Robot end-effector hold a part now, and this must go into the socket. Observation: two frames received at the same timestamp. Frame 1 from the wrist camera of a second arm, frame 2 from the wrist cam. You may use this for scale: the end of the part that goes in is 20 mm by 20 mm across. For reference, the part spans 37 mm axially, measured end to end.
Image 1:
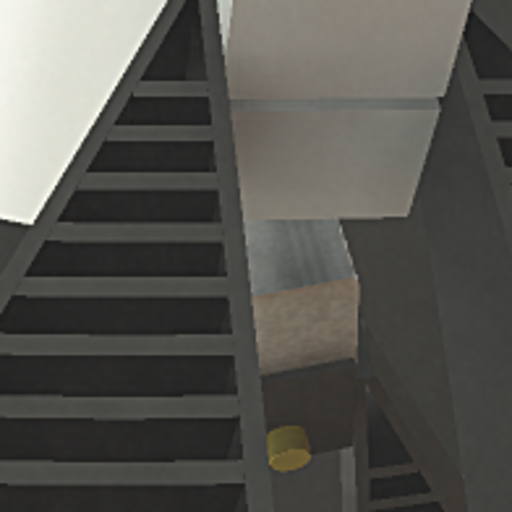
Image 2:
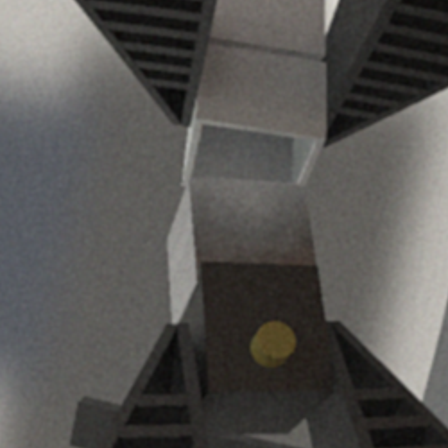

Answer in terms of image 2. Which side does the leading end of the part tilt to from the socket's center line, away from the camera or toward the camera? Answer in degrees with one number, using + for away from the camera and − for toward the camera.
1
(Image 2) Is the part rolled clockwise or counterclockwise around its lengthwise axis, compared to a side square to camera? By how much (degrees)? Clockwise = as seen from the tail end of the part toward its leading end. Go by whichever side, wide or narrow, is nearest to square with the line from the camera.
Clockwise, 17 degrees
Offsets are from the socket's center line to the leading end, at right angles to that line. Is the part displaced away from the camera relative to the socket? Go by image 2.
No
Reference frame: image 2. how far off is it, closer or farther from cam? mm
closer, 4 mm
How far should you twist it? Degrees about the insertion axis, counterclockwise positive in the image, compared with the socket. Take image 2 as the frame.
+5
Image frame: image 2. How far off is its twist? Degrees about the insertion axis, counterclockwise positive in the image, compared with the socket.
-5
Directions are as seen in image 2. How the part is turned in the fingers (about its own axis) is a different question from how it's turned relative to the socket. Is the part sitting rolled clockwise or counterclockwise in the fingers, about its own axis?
Clockwise
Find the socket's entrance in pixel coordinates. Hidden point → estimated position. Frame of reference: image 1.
x=294, y=143
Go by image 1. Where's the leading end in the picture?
x=260, y=232
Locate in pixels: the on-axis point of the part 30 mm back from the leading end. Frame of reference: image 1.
x=269, y=367
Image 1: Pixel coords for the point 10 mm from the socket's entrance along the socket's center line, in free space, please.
x=283, y=197
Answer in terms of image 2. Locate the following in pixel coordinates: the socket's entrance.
x=249, y=163
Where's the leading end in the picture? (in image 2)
x=232, y=209
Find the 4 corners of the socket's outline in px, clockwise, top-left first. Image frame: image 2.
x=202, y=124, x=315, y=142, x=291, y=198, x=190, y=183
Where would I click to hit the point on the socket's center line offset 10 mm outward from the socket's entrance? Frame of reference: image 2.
x=246, y=209
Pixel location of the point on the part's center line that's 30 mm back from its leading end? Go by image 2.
x=248, y=370
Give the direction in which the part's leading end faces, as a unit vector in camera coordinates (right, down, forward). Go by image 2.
[-0.02, -0.90, 0.44]
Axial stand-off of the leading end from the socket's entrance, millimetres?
12 mm
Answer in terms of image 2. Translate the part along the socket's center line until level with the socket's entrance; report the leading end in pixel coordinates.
x=237, y=150
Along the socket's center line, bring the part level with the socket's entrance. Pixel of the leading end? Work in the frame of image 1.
x=273, y=166
